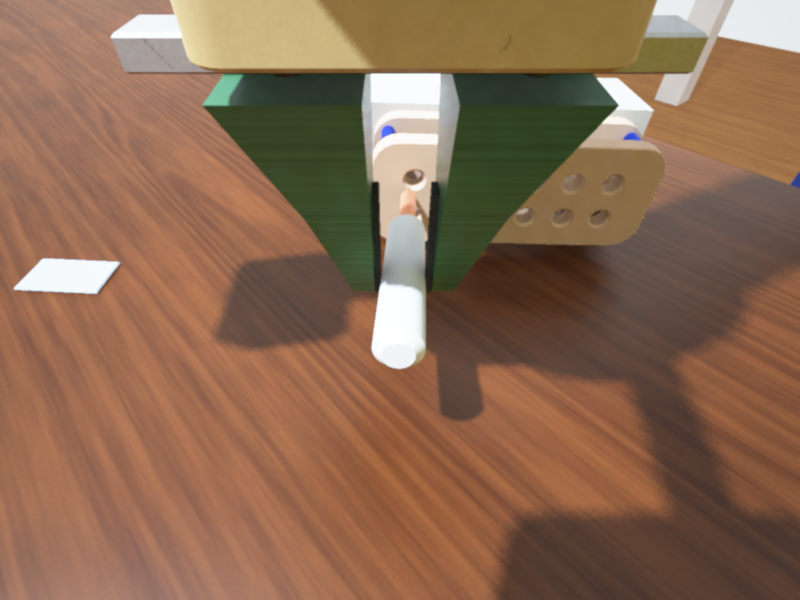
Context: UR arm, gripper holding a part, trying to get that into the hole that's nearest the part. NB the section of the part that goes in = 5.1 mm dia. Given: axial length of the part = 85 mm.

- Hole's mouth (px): (414, 180)
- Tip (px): (409, 188)
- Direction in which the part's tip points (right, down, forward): [0.05, -0.60, 0.80]
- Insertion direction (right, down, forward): [0.00, -0.68, 0.73]
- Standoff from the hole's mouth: 1.3 mm
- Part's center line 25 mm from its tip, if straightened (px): (411, 228)
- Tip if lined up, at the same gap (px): (414, 181)
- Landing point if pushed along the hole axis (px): (409, 186)
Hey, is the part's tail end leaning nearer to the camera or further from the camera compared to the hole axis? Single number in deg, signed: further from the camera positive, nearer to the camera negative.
-7
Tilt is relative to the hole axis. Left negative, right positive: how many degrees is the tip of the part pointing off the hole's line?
3°
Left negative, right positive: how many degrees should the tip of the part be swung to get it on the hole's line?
-3°
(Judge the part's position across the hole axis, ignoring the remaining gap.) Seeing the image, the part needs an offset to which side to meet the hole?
The right
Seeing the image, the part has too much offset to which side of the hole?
The left
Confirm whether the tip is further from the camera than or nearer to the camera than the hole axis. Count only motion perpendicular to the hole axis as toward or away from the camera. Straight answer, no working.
Further
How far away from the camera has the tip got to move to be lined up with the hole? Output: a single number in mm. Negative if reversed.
-2.4
